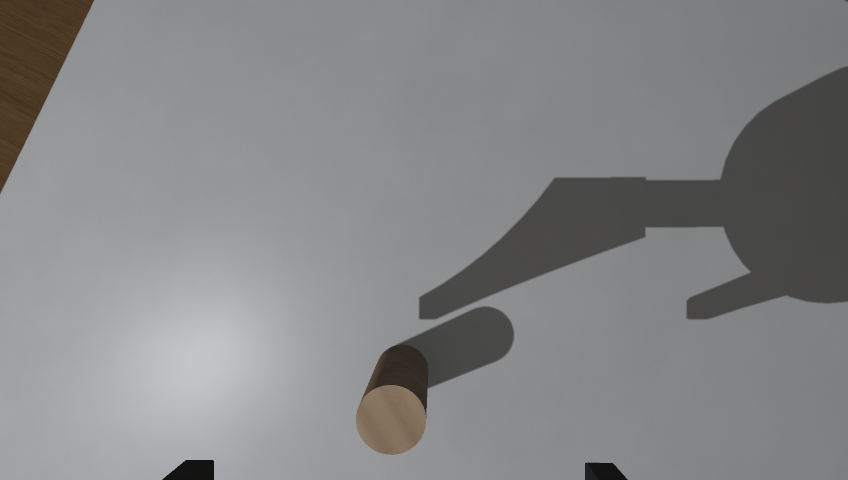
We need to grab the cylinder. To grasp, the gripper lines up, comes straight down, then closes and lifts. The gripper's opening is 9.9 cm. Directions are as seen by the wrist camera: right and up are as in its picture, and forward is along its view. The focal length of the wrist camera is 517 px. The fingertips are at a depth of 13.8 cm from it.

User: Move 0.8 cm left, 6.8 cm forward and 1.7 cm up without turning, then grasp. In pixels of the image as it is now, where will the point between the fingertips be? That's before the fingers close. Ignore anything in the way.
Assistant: [387, 354]

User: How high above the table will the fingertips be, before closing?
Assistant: 3.1 cm

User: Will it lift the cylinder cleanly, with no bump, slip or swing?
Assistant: No.
